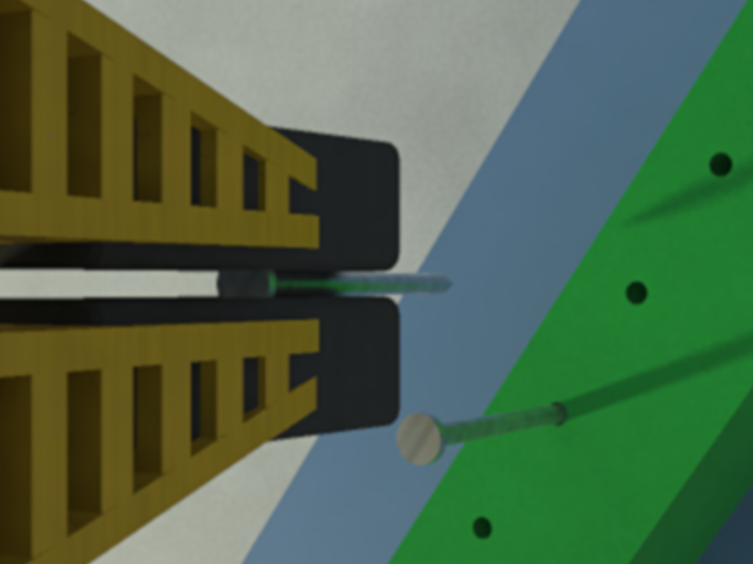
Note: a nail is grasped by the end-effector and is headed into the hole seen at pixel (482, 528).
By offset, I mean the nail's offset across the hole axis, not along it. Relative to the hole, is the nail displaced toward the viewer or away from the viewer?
Toward the viewer
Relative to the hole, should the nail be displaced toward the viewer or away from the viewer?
Away from the viewer
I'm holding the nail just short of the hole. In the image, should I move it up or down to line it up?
down
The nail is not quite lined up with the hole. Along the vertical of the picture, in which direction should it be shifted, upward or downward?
Downward
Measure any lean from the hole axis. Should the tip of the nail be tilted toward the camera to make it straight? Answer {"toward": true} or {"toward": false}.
{"toward": true}
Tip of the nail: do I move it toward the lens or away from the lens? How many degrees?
Toward the lens, 8°
